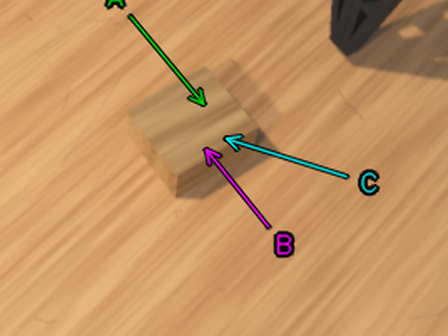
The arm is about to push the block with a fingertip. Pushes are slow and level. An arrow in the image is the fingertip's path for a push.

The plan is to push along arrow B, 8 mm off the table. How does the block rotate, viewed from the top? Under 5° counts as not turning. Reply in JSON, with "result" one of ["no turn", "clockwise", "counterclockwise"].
{"result": "no turn"}
